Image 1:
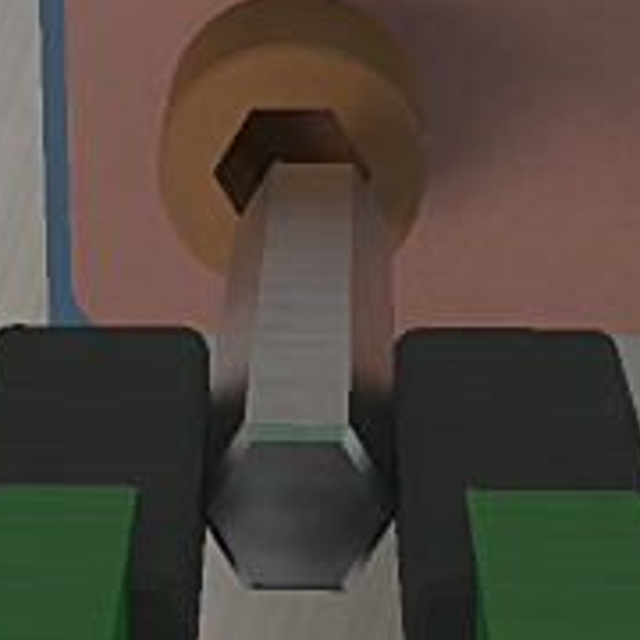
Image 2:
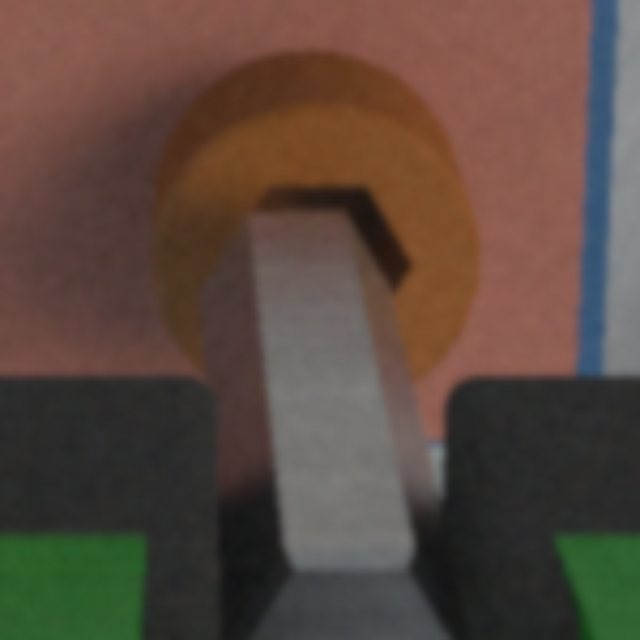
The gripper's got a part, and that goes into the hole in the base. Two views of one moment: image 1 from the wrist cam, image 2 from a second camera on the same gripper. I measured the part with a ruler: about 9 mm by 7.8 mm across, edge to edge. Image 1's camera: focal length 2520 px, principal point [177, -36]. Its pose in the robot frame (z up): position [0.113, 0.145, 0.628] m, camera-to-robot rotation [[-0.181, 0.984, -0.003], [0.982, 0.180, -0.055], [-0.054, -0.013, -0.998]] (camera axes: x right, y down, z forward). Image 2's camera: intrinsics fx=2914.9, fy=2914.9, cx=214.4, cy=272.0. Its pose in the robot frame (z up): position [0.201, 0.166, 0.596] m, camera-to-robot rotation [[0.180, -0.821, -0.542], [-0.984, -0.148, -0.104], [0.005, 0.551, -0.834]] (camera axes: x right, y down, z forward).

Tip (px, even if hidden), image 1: [313, 224]
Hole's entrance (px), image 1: [291, 173]
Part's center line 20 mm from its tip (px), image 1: [305, 354]
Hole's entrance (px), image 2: [316, 265]
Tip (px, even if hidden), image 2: [294, 286]
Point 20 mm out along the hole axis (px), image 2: [334, 405]
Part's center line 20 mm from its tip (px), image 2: [319, 452]
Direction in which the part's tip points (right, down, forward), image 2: [-0.02, -0.34, 0.94]
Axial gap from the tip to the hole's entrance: 0.62 cm
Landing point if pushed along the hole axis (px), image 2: [291, 248]
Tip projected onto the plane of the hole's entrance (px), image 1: [313, 187]
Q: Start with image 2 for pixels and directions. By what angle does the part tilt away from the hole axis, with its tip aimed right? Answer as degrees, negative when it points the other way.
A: -1
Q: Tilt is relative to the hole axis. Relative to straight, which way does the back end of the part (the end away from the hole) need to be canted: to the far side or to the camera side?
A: Camera side
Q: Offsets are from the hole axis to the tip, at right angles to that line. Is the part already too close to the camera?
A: Yes
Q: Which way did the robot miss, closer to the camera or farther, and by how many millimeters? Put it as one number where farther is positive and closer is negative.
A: -1.0 mm
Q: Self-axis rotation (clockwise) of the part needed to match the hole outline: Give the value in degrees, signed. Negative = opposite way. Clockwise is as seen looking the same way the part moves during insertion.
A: 0
